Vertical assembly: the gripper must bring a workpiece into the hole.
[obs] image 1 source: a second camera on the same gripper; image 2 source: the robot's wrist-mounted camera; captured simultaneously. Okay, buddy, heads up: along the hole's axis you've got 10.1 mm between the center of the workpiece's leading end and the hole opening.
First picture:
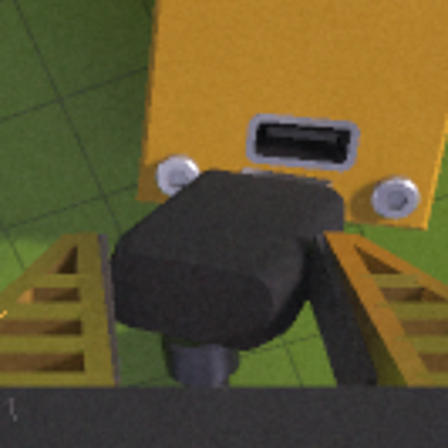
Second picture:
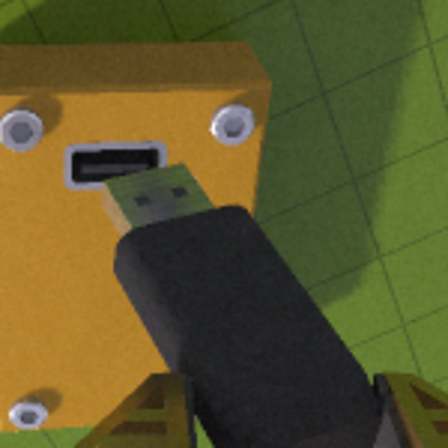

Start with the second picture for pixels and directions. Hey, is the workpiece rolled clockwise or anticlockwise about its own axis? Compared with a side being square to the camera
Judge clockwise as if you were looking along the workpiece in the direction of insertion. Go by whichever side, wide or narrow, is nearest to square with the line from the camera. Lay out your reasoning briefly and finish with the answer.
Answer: Across its leading end, its midline runs from (101, 192) to (182, 173)
Square to the camera, that would run from (106, 207) to (179, 158)
So it's rolled about 28° clockwise
=> Clockwise
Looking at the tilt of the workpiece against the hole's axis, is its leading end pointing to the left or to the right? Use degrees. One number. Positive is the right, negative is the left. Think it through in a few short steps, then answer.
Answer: Leading end at (142, 182)
30 mm back along its center line: (243, 338)
If it were straight, that would be at (183, 313)
The difference has a component of 52.8 px to the right
At about 8.65 px/mm, that's 52.8 / 8.65 = 6.1 mm
Its rear end leans asin(6.1 / 30) = 12° that way, so its leading end points to the left
=> -12
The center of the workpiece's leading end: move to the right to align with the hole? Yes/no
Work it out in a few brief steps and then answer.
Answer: Leading end at (142, 182), hole at (115, 165)
Gap along the axis ≈ 10.1 mm
Pushed straight in, it lands at (132, 148)
Its miss has a component of 20.5 px to the right
Scale that way ≈ 6.91 px/mm
Offset = 20.5 / 6.91 = 3.0 mm
=> No
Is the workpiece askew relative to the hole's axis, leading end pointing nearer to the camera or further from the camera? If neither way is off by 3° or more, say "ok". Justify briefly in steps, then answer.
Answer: Leading end at (142, 182)
30 mm back along its center line: (243, 338)
If it were straight, that would be at (183, 313)
The difference has a component of 49.4 px further from the camera
At about 6.66 px/mm, that's 49.4 / 6.66 = 7.4 mm
Its rear end leans asin(7.4 / 30) = 14° that way, so its leading end points nearer to the camera
=> Nearer
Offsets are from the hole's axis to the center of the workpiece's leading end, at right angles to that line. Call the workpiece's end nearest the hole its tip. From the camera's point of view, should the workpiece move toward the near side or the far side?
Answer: Toward the far side.
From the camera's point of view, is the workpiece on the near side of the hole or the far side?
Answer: The near side.
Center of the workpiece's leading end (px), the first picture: (286, 189)
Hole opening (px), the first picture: (302, 142)
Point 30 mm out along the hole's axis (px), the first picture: (317, 244)
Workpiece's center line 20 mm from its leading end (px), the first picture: (252, 227)
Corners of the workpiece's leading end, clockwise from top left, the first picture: (243, 166), (334, 180), (329, 213), (239, 198)
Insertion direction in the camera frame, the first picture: [0.14, -0.43, 0.89]
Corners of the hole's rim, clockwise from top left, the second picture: (72, 150), (160, 148), (157, 180), (71, 183)
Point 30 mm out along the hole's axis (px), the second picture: (148, 283)
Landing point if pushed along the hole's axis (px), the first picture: (282, 158)
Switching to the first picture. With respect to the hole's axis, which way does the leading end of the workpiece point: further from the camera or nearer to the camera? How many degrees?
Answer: 14° further
